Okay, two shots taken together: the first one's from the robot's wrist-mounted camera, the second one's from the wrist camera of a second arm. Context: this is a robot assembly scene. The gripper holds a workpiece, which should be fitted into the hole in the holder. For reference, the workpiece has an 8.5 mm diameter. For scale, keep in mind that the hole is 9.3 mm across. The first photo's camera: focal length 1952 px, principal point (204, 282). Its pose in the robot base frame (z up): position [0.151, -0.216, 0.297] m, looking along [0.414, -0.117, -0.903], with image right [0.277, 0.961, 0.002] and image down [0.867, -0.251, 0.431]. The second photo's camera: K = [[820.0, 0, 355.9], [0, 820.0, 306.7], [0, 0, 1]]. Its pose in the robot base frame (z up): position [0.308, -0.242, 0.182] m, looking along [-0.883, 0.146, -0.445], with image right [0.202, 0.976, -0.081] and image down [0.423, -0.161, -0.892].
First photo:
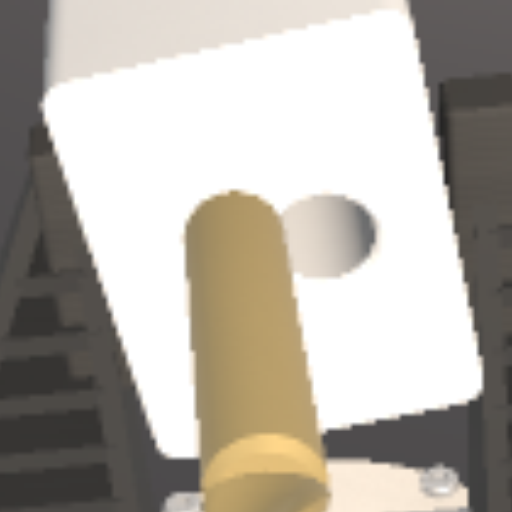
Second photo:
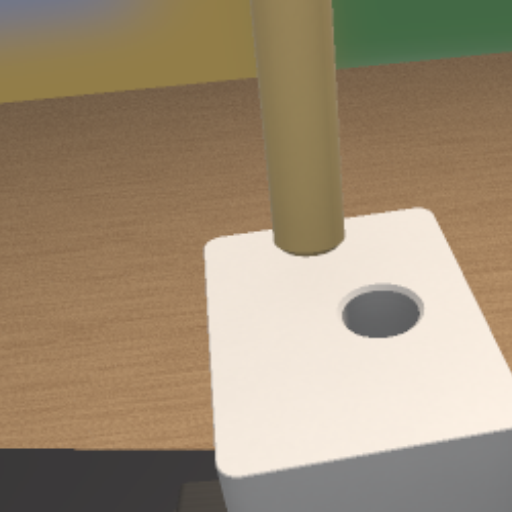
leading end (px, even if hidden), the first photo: (233, 233)
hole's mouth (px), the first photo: (324, 242)
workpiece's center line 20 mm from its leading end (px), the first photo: (247, 344)
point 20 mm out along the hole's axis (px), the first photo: (344, 385)
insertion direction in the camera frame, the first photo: [-0.03, -0.60, 0.80]
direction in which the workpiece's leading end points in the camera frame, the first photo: [-0.04, -0.45, 0.89]
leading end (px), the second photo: (309, 244)
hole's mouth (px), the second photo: (380, 309)
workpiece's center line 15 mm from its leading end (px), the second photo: (300, 121)
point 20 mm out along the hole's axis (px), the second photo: (371, 158)
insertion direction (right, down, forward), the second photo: [0.06, 0.79, 0.61]
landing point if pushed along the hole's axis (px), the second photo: (314, 284)
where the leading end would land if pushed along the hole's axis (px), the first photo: (230, 194)

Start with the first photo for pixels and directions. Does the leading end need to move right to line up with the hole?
yes

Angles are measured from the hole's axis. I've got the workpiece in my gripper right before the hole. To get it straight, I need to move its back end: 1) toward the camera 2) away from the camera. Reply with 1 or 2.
2

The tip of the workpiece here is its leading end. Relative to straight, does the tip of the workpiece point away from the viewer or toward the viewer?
away

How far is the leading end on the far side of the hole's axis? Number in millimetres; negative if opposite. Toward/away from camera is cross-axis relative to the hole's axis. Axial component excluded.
-6.3

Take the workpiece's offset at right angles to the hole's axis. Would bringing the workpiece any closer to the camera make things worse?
Yes

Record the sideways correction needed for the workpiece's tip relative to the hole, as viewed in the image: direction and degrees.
Right, 1.6°

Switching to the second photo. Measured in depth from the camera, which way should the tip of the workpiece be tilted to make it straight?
Away from the camera

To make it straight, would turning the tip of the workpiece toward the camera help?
No

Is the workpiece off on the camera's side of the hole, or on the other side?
the other side

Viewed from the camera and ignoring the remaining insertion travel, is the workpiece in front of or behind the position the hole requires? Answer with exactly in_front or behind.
behind

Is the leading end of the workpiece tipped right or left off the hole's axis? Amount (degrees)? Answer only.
left, 1.7°

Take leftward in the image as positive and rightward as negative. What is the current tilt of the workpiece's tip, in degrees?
1.7°
